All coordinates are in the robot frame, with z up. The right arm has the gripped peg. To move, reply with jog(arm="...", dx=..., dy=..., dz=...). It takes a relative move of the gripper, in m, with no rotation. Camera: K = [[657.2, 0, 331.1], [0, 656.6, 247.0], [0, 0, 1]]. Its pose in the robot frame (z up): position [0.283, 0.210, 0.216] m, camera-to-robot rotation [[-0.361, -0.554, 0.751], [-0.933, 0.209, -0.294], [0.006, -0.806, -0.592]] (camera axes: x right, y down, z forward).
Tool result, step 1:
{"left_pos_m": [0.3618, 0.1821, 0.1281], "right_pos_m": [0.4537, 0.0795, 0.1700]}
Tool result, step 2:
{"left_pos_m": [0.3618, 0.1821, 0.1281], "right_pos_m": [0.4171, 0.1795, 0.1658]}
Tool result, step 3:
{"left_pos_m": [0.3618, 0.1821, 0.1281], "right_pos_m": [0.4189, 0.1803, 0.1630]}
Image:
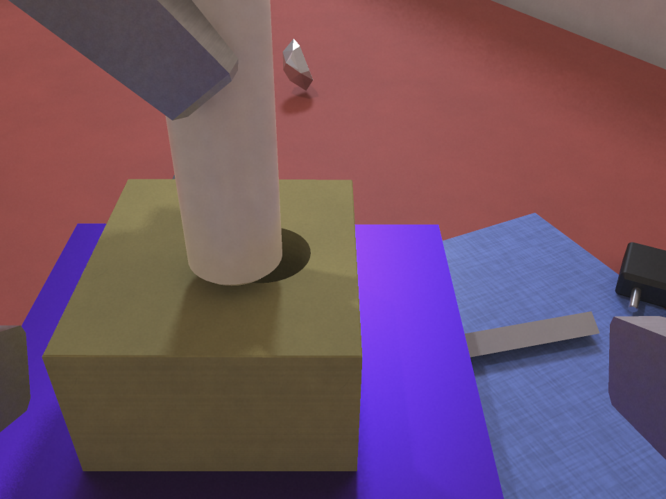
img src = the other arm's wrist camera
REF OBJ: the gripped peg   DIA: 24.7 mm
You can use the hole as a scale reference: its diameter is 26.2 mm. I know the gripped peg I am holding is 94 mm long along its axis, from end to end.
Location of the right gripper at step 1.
[0.4537, 0.0795, 0.1700]
